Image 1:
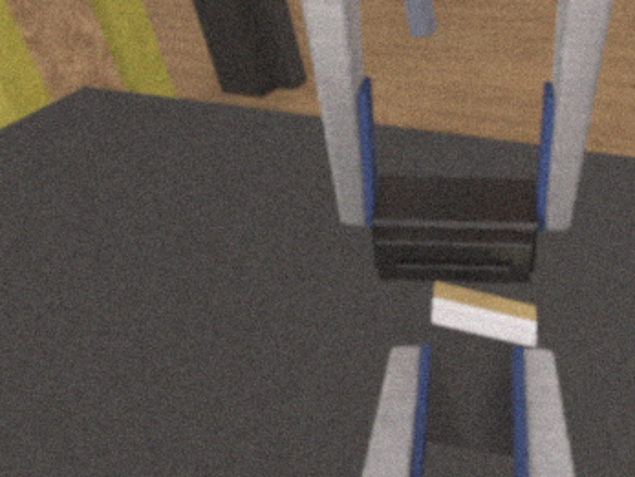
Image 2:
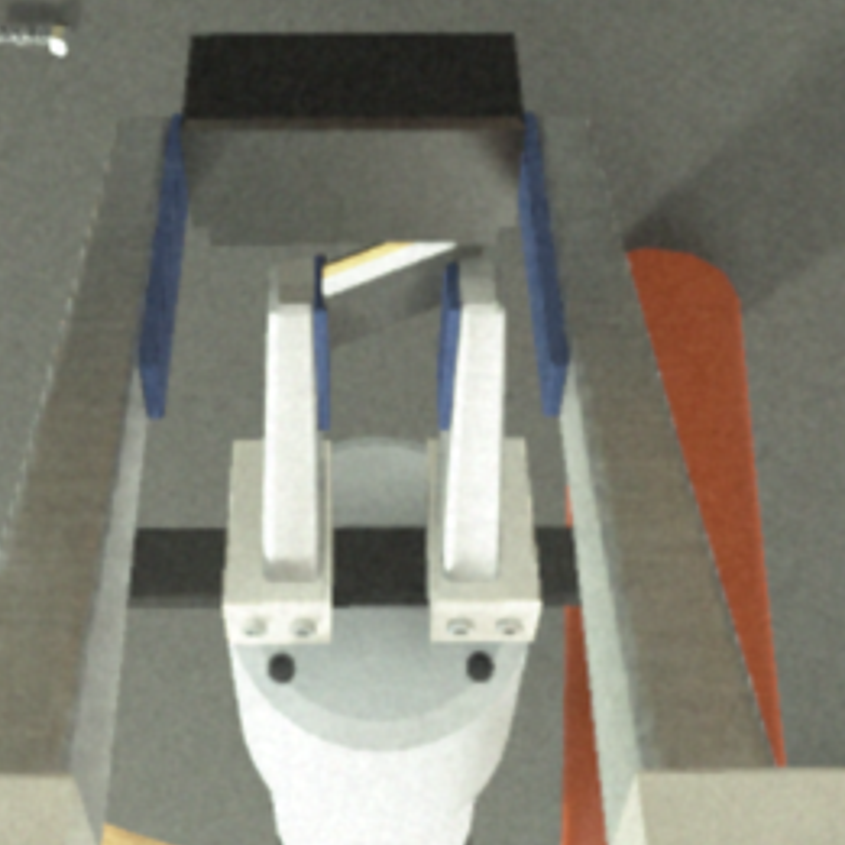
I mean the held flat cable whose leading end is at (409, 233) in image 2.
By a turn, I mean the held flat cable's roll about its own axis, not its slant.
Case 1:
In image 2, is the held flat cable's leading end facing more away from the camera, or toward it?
Toward
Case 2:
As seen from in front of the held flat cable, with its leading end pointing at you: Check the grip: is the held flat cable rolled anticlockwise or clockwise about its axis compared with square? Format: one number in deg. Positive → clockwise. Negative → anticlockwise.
-22
